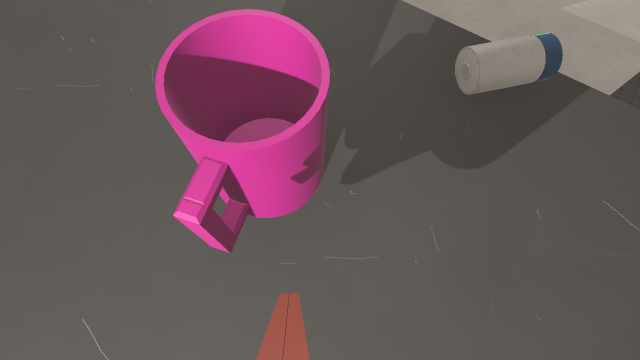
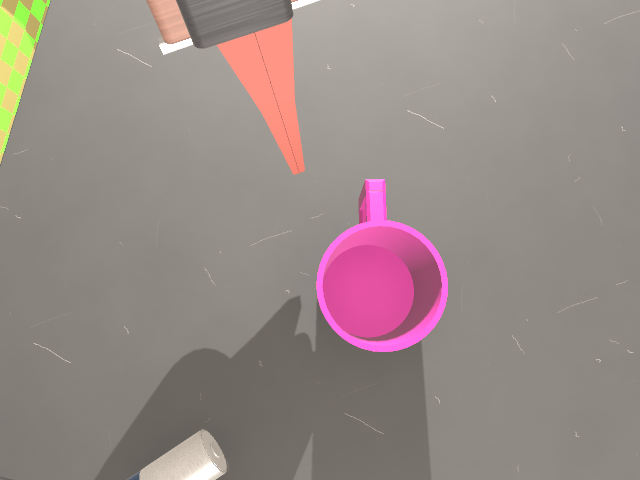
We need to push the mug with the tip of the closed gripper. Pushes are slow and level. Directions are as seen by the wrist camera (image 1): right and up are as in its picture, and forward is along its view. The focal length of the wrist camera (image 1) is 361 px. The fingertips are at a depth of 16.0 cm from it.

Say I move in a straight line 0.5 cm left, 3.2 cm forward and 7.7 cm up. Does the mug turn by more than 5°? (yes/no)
yes

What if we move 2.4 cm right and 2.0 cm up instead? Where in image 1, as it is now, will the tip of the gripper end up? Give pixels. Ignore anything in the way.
[343, 250]

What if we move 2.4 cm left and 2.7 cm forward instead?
[246, 279]

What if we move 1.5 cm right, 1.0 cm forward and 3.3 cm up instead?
[322, 218]

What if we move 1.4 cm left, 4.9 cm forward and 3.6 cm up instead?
[271, 206]

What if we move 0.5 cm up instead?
[289, 284]

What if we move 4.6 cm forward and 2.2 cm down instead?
[296, 308]

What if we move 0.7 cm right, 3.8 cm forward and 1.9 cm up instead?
[308, 239]
